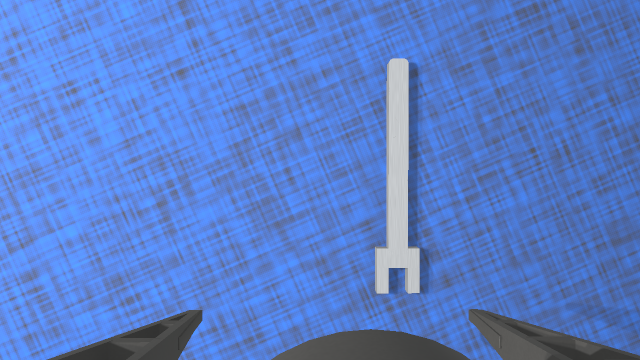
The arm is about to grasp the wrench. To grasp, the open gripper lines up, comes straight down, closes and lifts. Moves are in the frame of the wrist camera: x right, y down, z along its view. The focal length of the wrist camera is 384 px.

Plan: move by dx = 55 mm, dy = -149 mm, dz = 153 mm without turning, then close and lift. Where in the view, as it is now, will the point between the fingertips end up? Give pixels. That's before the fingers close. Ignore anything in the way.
[396, 62]

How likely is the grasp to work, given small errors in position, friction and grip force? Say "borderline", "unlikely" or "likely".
borderline

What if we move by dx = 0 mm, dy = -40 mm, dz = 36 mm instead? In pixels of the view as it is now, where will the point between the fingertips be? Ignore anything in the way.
[333, 209]

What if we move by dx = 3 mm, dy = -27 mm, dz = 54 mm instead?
[337, 231]
